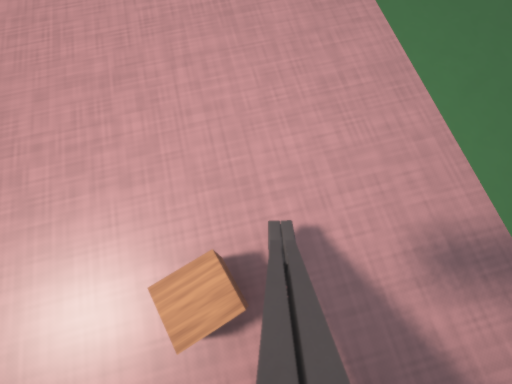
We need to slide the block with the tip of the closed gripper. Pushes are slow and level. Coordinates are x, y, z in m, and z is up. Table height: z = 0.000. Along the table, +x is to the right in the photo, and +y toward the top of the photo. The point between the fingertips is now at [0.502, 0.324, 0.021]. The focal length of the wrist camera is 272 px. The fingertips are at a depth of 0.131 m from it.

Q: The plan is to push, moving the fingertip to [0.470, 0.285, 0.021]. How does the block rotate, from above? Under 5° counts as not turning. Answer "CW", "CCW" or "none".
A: CW
